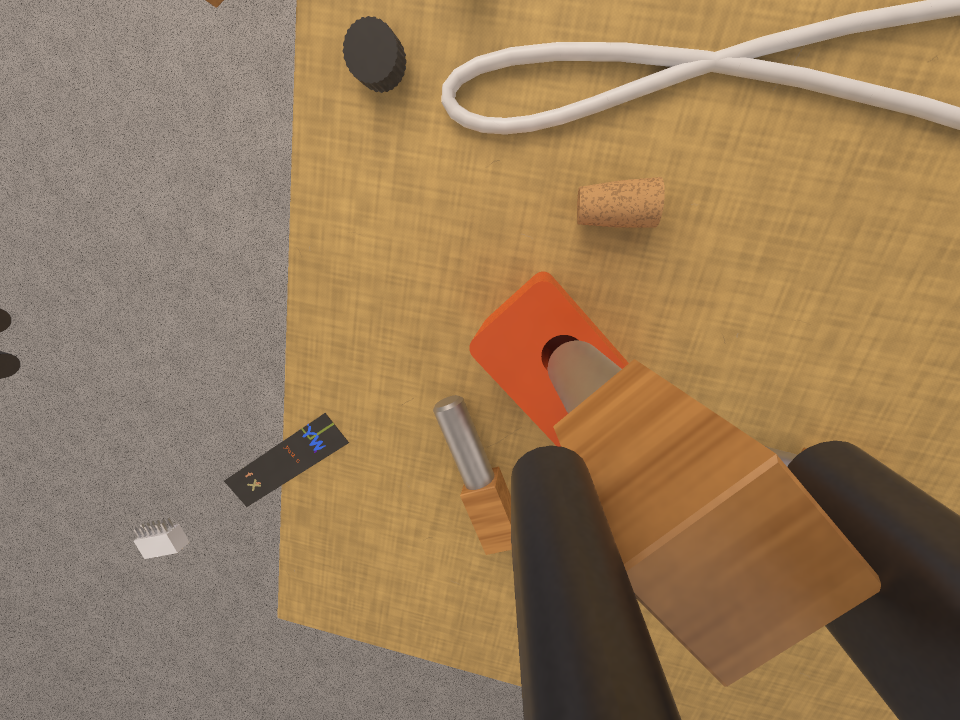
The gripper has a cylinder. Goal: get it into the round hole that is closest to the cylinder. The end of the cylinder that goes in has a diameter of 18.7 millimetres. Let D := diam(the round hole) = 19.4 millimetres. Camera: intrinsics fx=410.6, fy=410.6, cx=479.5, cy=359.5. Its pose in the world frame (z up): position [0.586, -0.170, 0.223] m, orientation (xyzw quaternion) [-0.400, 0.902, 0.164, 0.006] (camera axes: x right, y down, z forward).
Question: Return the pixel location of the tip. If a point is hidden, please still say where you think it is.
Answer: [574, 366]

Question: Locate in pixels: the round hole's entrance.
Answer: [563, 356]

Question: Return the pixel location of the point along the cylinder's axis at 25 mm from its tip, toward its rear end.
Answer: [592, 388]

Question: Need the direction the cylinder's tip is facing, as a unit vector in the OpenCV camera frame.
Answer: [0.02, -0.23, 0.97]

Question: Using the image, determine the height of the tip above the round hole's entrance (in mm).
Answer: 39

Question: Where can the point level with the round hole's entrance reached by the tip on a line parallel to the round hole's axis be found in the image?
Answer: [567, 338]

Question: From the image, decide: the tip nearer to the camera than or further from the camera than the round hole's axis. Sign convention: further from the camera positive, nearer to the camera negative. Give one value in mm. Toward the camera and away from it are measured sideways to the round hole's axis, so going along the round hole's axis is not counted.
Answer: -8

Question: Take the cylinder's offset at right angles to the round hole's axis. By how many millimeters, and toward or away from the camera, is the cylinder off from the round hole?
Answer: 8 mm toward the camera.

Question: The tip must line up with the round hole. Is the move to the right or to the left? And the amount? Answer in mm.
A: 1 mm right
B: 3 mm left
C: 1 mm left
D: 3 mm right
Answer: B

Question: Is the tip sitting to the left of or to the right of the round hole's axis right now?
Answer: right

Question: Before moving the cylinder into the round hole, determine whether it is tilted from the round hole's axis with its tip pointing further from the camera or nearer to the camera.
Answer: further

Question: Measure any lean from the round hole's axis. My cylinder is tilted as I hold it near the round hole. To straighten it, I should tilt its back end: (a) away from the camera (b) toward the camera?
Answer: a

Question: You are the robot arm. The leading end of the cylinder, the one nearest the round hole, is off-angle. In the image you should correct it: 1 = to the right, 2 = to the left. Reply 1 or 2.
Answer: 1

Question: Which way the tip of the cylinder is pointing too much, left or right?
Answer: It points too much to the left.

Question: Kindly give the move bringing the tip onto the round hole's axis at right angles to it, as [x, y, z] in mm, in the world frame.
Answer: [-5.1, 6.4, 0.0]

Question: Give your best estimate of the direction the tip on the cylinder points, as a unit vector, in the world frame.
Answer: [0.04, 0.13, -0.99]

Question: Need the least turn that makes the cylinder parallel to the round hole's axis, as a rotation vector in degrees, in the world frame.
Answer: [-8, 2, 0]

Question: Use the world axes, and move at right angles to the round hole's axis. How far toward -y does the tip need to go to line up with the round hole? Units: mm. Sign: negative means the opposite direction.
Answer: -6
